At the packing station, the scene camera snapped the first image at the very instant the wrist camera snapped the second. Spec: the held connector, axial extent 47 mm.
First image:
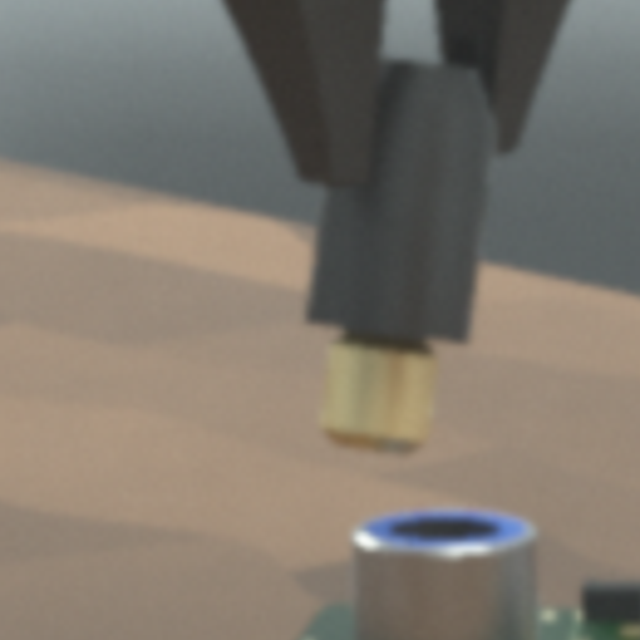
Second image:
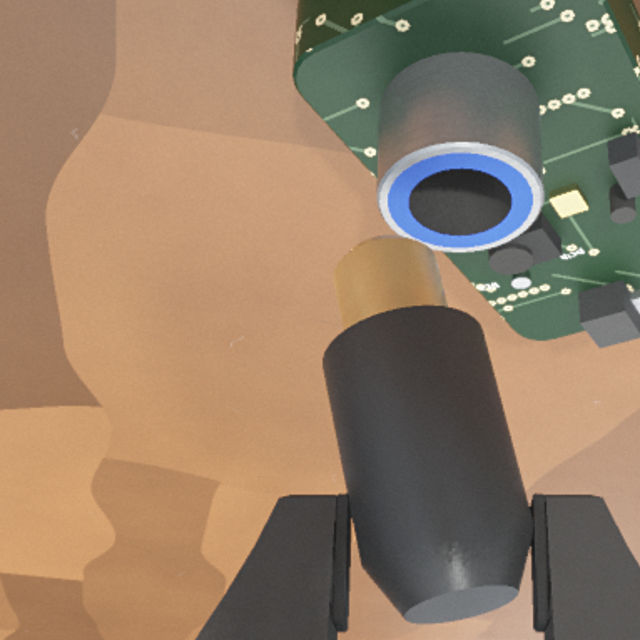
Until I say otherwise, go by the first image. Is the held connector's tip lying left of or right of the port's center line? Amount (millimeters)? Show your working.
Tip at (371, 449), port at (445, 529)
Gap along the axis ≈ 11.1 mm
Pushed straight in, it lands at (372, 540)
Its miss has a component of 72.7 px left
Scale that way ≈ 8.24 px/mm
Offset = 72.7 / 8.24 = 8.8 mm
Answer: Left, 8.8 mm

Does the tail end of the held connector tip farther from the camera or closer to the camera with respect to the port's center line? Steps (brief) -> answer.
If it were straight, the held connector would be seen about 79° from end-on
It's seen about 88° from end-on
Its tail end leans 88 - 79 = 9° farther from the camera, so its tip points closer to the camera
Answer: Farther

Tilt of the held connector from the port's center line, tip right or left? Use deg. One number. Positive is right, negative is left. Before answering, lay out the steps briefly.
Tip at (371, 449)
30 mm back along its center line: (403, 202)
If it were straight, that would be at (369, 202)
The difference has a component of 34.2 px right
At about 8.3 px/mm, that's 34.2 / 8.3 = 4.1 mm
Its tail end leans asin(4.1 / 30) = 8° that way, so its tip points left
Answer: -8

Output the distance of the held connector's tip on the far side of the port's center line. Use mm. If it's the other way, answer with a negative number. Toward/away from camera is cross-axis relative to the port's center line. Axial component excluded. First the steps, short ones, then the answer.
The first image: tip at (371, 449), port at (445, 529)
The second image: tip at (382, 257), port at (460, 203)
Let g be the gap along the axis, d the offset away from the first image's camera, and s the offset to the right in the first image
s ≈ -8.8 mm
In the first image it looks 9.5 mm out along the axis: 0.98 g + 0.21 d = 9.5
In the second image it looks -10.1 mm across the axis (right is positive): 0.81 d + 0.59 s = -10.1
Solving: g = 11.0 mm, d = -6.1 mm
Answer: -6.1

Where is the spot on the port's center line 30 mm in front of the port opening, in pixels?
(443, 285)

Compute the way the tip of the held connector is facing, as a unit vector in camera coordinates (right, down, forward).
[-0.13, 0.99, -0.08]

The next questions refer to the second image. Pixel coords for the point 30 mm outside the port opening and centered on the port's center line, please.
(461, 402)

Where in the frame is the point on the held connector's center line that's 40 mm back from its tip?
(448, 548)

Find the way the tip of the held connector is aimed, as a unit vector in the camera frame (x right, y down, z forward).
[-0.21, -0.92, 0.34]

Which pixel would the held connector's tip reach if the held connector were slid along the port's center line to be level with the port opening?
(383, 187)
